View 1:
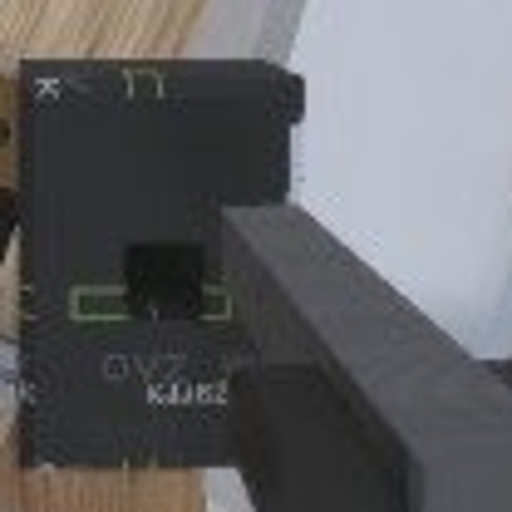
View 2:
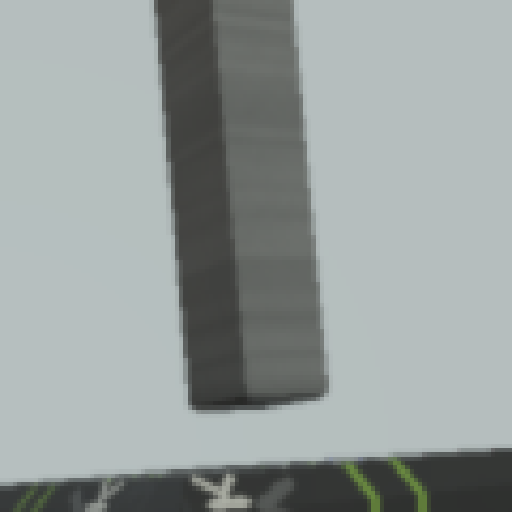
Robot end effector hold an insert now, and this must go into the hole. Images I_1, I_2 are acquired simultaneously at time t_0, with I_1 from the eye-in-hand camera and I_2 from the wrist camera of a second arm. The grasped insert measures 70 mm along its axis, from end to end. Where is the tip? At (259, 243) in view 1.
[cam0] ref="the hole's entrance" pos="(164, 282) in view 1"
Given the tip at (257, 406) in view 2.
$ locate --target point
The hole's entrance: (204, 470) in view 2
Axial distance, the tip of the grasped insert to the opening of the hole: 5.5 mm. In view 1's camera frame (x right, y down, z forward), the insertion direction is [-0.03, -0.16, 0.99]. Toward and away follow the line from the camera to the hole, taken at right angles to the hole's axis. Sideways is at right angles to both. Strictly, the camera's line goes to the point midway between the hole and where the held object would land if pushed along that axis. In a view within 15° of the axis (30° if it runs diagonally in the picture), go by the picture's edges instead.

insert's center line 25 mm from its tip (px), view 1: (308, 303)
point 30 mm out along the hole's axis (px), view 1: (196, 369)
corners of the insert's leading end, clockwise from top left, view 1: (224, 211), (292, 208), (292, 274), (226, 277)
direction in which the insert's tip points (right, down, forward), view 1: [-0.04, -0.15, 0.99]
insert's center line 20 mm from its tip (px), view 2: (238, 196)
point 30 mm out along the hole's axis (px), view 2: (175, 118)
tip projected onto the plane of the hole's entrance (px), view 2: (262, 464)
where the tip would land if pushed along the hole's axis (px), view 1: (250, 232)
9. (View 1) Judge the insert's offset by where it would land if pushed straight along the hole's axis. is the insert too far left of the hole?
no
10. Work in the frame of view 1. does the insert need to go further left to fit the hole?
yes
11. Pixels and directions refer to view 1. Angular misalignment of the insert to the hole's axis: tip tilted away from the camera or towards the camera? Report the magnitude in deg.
1 degree away
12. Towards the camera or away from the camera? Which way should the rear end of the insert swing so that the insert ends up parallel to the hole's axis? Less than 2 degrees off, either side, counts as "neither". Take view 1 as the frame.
neither
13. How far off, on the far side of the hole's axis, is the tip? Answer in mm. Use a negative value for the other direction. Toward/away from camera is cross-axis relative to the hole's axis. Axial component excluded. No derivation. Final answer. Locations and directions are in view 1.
-0.5
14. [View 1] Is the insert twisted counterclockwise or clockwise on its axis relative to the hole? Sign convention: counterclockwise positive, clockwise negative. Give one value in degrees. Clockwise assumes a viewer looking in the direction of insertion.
3
